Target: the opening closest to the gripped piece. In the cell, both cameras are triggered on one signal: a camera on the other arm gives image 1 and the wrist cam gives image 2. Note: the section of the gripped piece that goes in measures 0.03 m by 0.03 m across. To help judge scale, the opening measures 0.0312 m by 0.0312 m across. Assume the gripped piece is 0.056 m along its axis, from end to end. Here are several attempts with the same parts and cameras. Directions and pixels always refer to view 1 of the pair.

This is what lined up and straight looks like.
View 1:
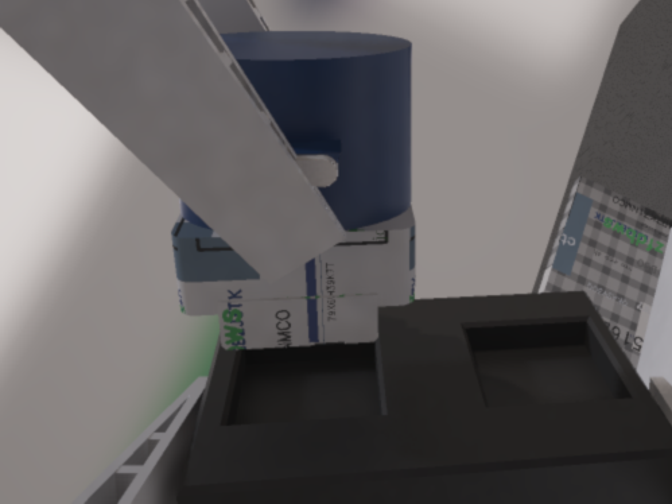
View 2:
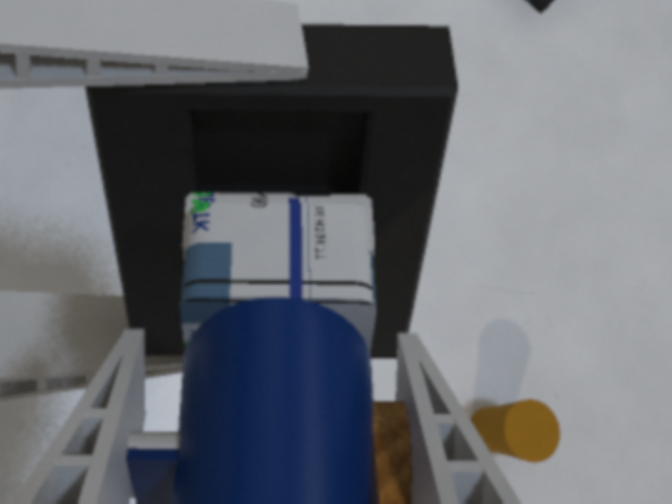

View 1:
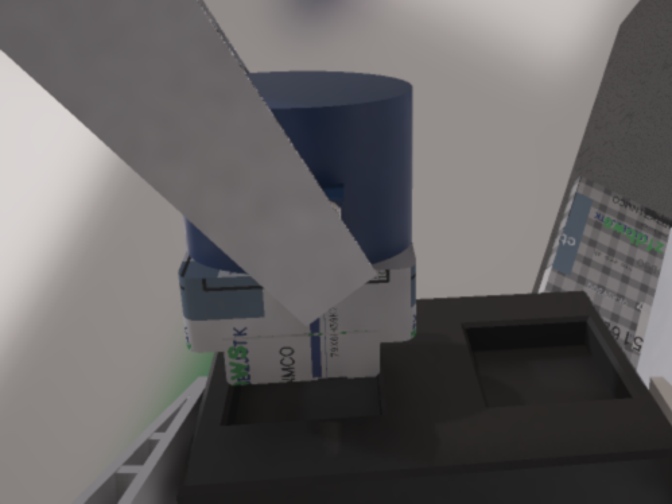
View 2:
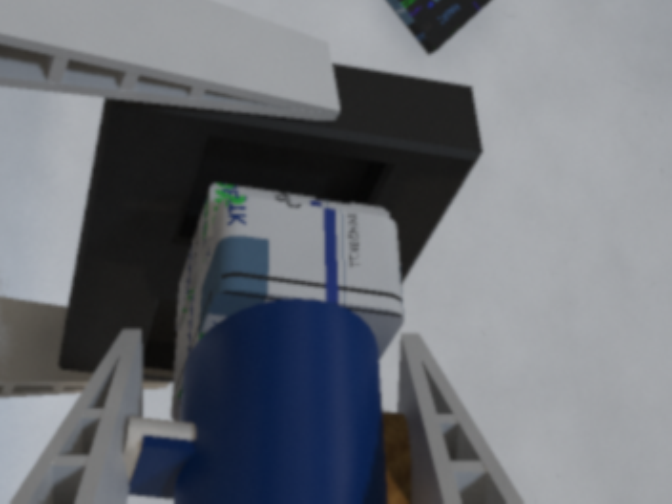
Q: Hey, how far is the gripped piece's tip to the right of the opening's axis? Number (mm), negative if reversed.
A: 0.3
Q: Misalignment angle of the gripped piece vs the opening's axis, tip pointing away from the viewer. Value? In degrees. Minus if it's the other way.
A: 0
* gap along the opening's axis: 7.5 mm

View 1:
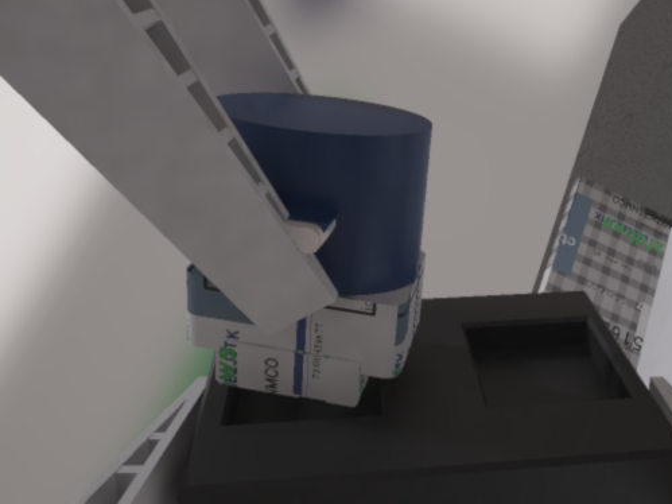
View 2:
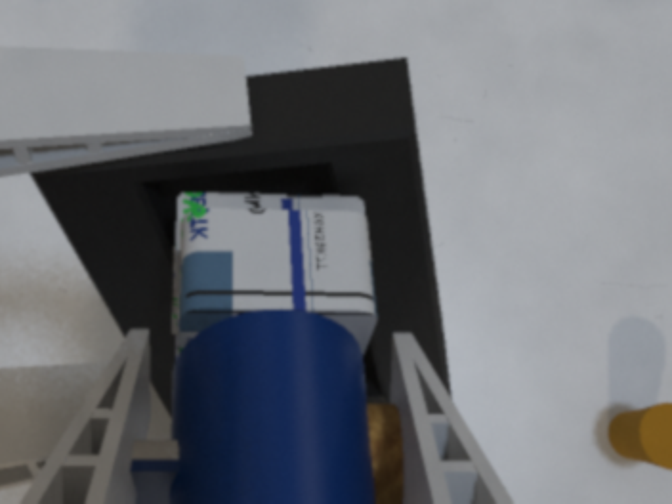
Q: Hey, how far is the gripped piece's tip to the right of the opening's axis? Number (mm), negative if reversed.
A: 0.3
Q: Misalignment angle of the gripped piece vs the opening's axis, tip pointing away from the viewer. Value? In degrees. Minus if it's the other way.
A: -1
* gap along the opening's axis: 1.9 mm

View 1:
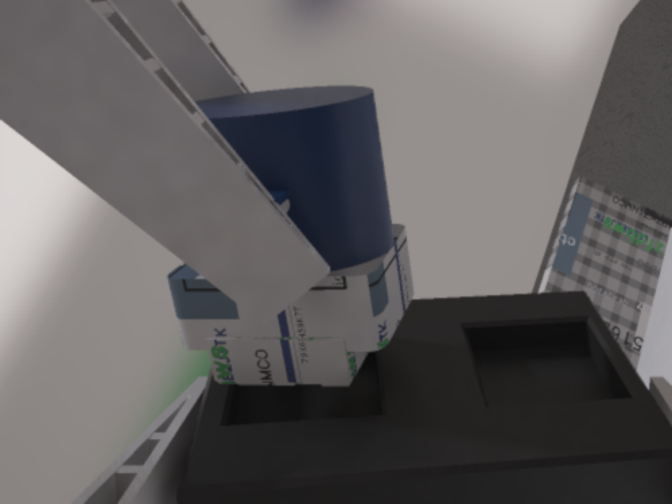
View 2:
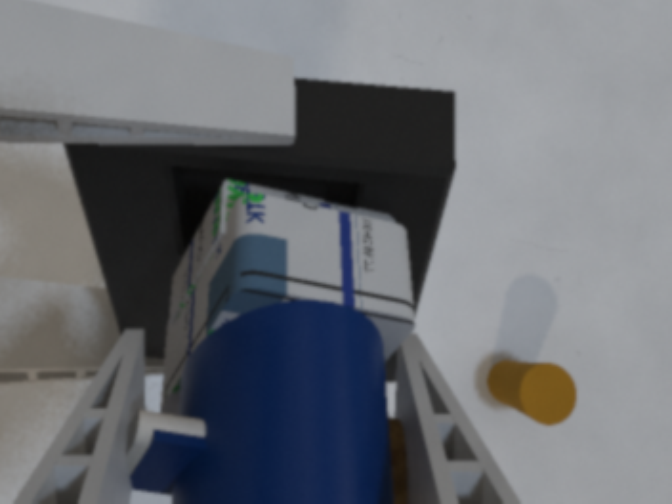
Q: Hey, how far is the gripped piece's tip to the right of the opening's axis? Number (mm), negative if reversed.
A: 0.5
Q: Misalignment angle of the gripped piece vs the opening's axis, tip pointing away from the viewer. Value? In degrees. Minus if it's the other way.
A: -6
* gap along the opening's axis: 3.5 mm
